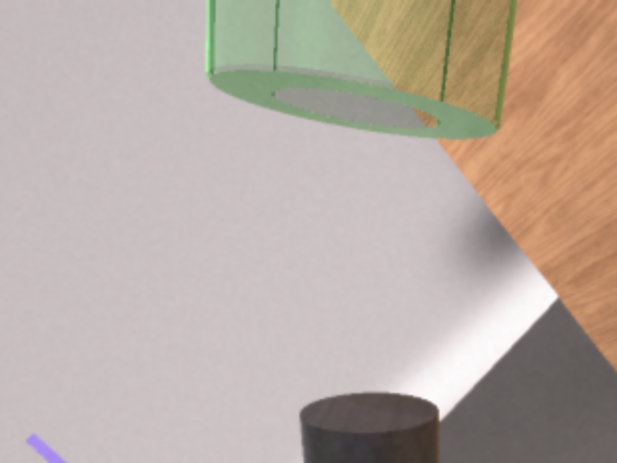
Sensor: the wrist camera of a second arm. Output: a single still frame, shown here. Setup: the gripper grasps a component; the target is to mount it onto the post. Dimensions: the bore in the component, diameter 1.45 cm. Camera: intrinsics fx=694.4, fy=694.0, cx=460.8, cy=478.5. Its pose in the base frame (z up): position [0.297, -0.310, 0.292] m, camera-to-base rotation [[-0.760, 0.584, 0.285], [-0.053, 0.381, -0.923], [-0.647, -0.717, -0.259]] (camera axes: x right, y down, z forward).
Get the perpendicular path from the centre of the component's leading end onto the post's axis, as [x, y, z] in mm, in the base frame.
[0.1, 0.0, 0.1]

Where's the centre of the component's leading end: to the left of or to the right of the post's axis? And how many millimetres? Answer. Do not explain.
Right, 0.1 mm

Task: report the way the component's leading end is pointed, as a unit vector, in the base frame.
[0.74, 0.08, -0.67]

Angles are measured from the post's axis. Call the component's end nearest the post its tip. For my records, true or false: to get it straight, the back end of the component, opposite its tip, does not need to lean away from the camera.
True

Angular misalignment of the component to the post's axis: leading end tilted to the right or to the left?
Left

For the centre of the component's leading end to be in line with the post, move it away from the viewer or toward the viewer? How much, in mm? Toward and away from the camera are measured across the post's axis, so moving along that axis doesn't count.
0.0 mm

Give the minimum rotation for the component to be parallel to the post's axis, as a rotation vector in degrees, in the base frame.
[-3, 7, -3]

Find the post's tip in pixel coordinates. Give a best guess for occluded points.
(370, 410)

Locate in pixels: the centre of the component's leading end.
(358, 110)

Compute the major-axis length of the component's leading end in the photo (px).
297 px

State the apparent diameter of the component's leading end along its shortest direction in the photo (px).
48 px

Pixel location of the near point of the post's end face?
(371, 432)

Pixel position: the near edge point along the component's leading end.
(358, 81)

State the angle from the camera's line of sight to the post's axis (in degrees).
73 degrees

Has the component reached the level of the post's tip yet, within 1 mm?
No

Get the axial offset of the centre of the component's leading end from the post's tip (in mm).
27.2 mm

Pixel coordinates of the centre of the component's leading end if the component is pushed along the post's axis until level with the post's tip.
(371, 410)

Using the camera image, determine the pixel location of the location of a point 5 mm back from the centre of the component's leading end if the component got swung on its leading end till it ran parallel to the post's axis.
(355, 43)

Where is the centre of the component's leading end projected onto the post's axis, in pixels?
(357, 110)
